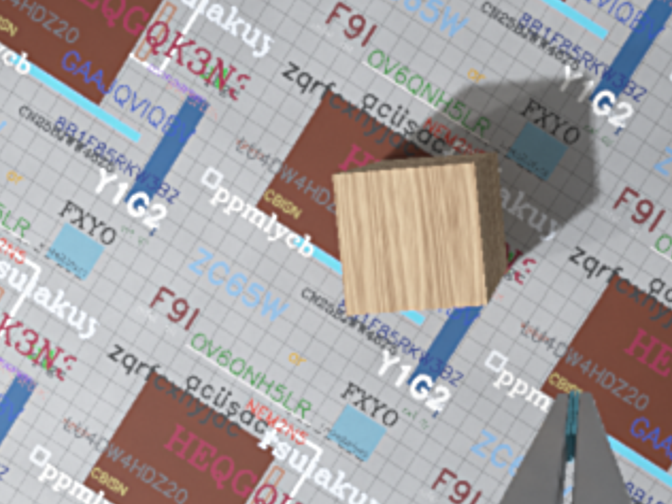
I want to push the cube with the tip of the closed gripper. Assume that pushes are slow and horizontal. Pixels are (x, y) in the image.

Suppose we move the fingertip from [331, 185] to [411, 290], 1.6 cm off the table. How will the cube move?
It slides, and turns counterclockwise by about 25° (seen from above).
